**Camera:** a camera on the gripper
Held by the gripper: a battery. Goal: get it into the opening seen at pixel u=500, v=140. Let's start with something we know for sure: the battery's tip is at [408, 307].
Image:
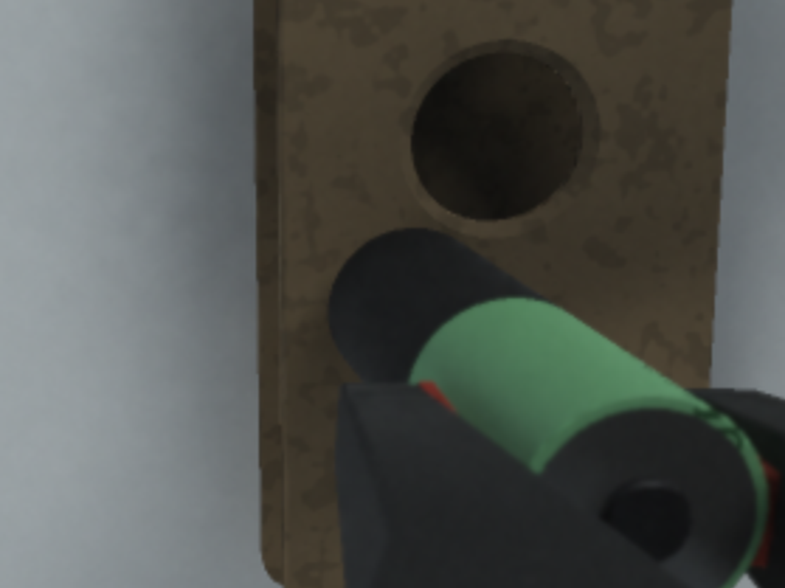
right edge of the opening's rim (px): [586, 140]
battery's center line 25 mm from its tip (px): [475, 367]
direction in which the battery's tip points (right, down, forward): [-0.01, -0.22, 0.98]
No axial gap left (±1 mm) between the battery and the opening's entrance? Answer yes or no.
yes
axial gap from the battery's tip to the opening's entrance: 0.4 mm
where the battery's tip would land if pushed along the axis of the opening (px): [408, 306]
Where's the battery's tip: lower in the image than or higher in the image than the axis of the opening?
lower
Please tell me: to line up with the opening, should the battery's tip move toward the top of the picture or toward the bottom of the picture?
up
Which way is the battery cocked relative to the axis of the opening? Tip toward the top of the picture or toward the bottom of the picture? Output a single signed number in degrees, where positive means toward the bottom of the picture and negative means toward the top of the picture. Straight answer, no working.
+1.3
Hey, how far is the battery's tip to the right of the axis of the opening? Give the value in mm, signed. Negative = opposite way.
-8.9
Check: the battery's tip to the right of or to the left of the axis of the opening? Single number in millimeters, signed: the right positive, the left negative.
-8.9
